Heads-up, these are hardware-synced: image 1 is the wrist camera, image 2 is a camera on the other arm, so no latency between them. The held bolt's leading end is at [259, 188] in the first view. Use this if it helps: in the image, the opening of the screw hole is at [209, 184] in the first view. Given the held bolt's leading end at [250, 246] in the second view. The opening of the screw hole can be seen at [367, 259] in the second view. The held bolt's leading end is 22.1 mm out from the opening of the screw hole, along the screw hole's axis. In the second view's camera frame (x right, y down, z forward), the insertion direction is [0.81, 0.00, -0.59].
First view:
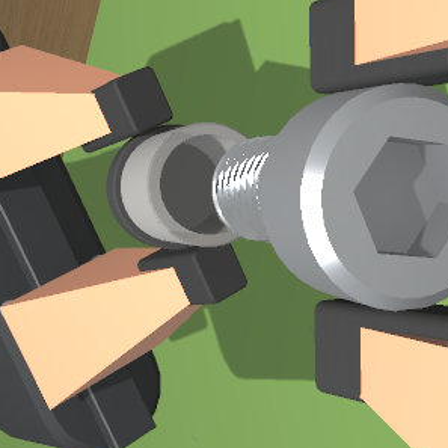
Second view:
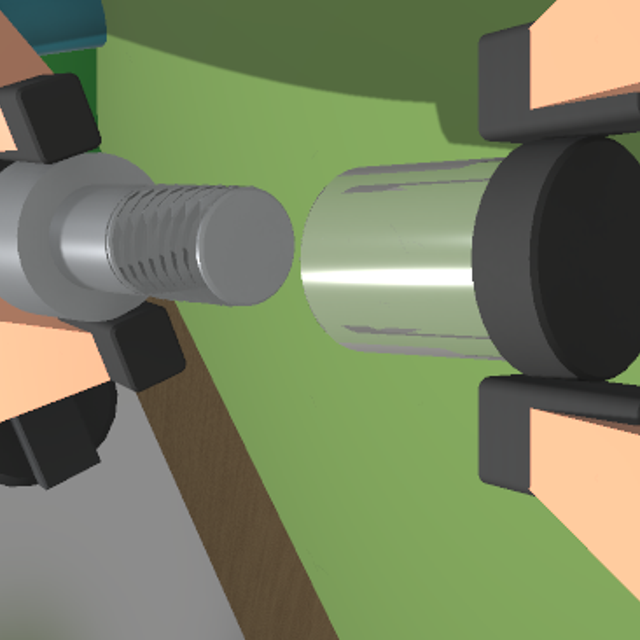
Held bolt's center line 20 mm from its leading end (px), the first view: [310, 191]
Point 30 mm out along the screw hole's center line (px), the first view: [263, 180]
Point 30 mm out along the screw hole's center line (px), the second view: [203, 259]
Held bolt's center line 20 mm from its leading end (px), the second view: [157, 241]
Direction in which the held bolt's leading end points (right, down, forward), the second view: [0.80, 0.05, -0.60]
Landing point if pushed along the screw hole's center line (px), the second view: [375, 245]
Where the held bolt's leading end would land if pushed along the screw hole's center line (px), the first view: [220, 190]
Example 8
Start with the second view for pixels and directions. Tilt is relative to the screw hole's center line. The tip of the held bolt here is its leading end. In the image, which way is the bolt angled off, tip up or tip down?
Tip down
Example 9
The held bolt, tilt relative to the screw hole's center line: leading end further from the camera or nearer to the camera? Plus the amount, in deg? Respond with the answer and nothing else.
1° nearer
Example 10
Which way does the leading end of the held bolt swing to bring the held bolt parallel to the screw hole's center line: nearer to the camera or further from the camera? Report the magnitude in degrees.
1° further
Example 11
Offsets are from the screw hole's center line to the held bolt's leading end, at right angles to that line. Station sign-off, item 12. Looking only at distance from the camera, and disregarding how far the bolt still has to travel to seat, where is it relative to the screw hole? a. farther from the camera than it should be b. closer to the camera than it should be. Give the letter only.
a
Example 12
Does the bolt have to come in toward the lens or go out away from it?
in
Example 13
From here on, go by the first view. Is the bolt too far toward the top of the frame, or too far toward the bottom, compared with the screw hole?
Too far toward the bottom
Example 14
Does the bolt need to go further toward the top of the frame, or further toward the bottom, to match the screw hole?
Further toward the top
